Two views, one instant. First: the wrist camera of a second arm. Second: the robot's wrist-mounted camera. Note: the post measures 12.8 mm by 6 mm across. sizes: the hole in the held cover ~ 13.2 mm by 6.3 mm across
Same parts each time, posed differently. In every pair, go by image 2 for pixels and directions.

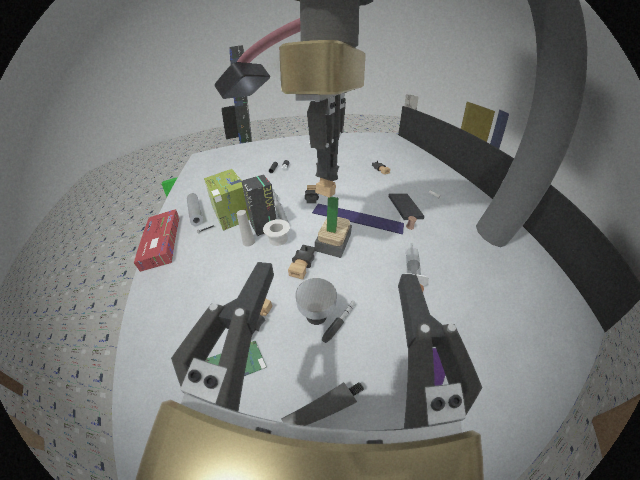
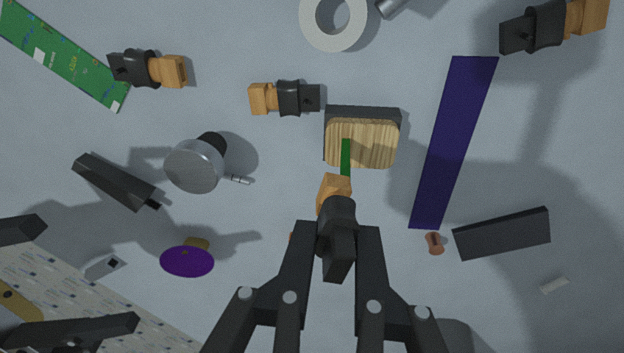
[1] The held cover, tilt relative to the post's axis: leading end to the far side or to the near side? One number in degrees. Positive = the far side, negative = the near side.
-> -1
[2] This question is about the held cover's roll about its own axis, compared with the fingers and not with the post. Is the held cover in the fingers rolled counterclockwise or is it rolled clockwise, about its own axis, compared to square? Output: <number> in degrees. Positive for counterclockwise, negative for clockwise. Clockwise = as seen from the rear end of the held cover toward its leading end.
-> -14
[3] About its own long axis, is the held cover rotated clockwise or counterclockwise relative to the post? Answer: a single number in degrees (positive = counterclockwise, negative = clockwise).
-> -14
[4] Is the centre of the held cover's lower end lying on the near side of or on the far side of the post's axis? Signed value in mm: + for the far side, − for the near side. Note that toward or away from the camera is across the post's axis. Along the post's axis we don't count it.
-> -8
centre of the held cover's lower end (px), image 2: (332, 189)

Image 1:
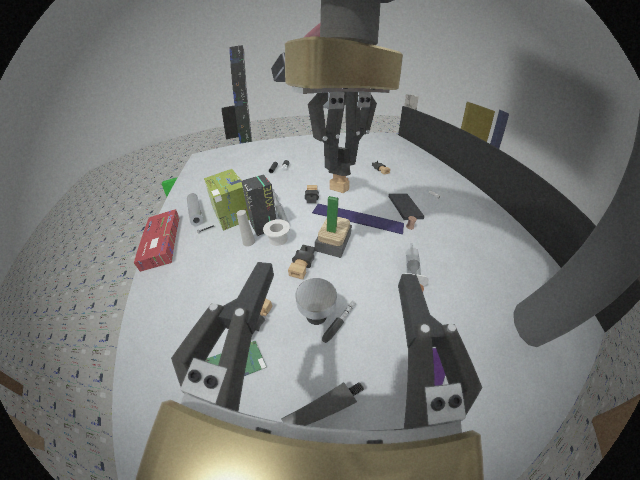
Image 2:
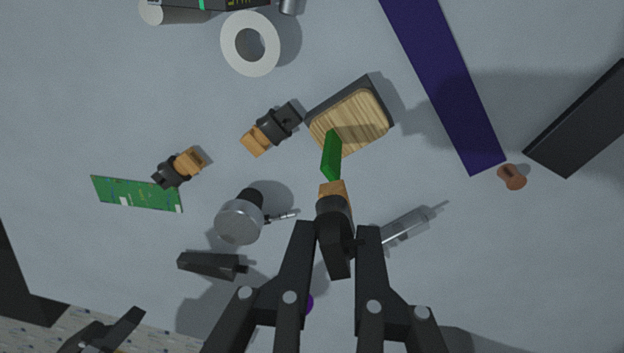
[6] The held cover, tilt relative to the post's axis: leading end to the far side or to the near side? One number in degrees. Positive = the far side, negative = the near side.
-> 7
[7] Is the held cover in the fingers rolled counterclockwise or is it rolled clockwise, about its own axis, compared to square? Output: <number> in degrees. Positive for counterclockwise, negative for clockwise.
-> 18
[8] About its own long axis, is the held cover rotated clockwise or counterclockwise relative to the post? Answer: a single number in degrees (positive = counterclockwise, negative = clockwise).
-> -19
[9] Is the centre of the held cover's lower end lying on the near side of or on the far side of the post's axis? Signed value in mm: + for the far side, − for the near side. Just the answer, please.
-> 5
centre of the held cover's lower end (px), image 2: (335, 197)

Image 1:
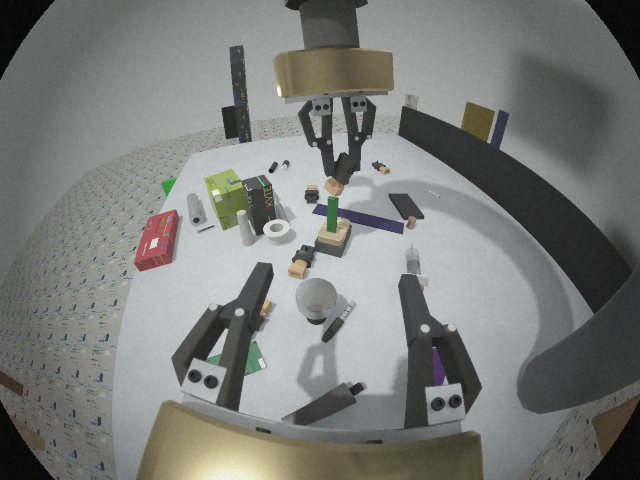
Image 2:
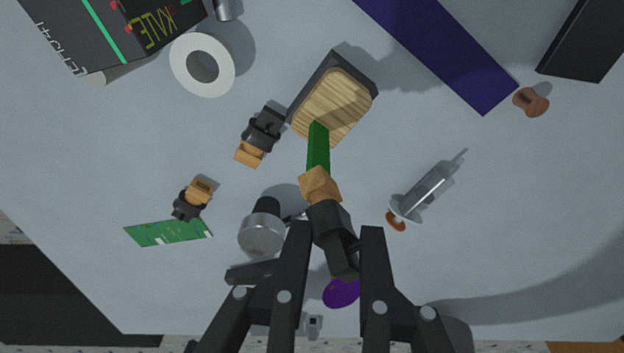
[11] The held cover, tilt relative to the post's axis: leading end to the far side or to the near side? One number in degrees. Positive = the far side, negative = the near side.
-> -12
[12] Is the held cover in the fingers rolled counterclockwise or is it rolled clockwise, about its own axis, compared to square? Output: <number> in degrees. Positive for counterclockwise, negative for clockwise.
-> 27
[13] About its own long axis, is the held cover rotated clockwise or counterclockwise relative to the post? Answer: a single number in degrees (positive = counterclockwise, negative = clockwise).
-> -24
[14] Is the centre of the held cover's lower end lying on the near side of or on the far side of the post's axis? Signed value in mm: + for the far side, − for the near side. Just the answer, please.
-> -4
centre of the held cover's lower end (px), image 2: (317, 180)

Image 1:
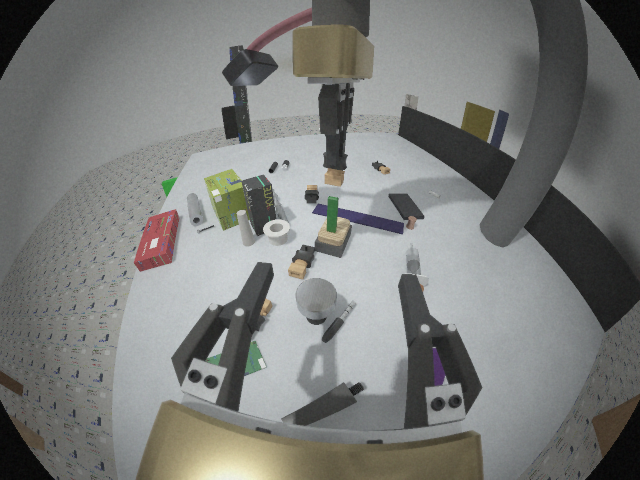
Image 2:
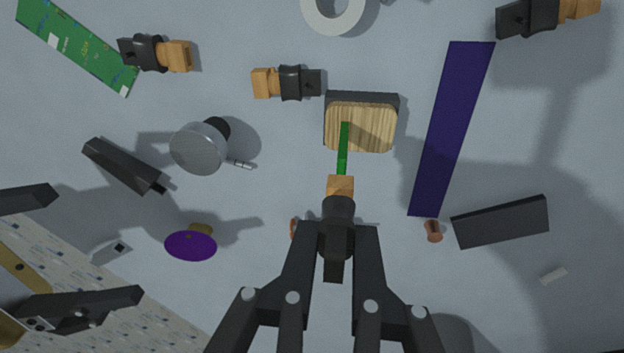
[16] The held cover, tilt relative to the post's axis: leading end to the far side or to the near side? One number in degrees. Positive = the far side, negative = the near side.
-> 0
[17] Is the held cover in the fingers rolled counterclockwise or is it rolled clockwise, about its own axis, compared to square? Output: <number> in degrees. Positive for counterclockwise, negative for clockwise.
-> 0
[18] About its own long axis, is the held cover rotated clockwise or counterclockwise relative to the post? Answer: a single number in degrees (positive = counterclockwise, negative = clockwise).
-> 0
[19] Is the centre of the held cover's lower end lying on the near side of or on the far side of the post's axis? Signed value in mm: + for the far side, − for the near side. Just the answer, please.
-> 0
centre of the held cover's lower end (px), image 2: (339, 190)

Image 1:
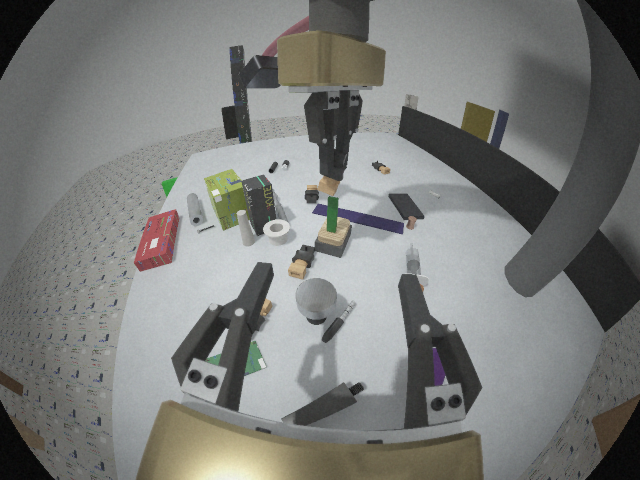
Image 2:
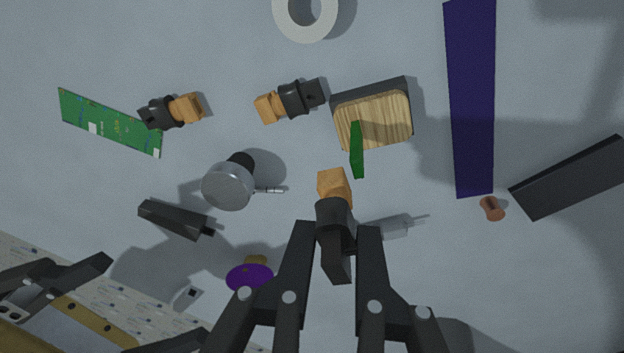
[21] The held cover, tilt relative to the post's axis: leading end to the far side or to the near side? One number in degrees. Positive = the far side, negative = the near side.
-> -11
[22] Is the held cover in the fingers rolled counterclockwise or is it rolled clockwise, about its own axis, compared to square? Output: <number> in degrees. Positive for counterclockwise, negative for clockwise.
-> 17
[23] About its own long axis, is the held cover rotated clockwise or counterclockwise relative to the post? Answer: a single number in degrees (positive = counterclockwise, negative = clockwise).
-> 0
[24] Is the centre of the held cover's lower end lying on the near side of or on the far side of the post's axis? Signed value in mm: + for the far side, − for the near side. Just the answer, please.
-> -2
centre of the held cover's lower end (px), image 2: (334, 181)

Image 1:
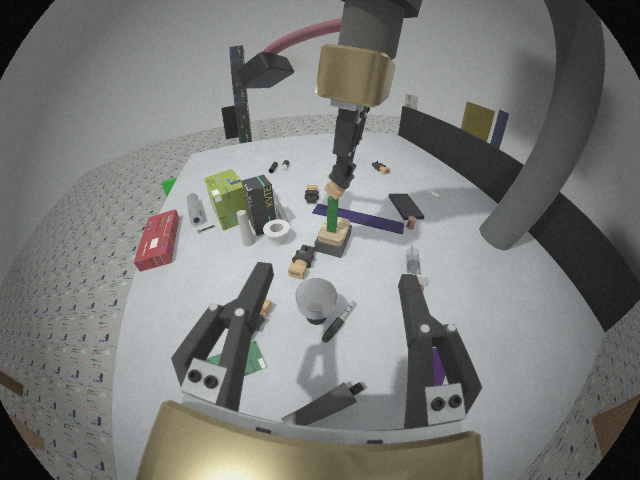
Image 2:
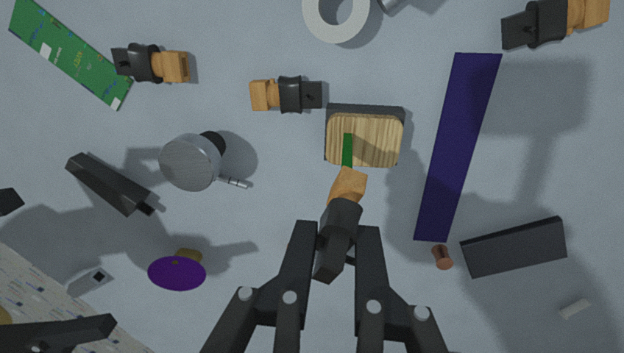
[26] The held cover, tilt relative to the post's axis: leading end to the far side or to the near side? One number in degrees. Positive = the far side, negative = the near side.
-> -20
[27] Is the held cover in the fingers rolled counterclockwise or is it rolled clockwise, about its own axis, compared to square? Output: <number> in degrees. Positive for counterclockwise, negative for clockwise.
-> -17
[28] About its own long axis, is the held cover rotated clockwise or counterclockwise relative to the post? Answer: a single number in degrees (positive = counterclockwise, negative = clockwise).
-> -18
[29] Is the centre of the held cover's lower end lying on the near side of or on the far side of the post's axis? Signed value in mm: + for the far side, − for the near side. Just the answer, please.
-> -1
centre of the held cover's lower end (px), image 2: (348, 181)
